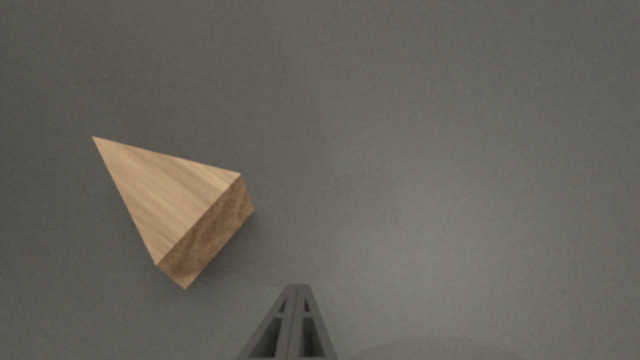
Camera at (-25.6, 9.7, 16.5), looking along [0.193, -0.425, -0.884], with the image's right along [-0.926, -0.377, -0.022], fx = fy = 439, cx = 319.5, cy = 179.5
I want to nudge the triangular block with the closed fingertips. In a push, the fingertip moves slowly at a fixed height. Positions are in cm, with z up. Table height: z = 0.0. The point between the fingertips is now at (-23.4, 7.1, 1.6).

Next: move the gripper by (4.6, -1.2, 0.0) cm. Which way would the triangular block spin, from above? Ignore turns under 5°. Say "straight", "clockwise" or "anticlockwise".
straight
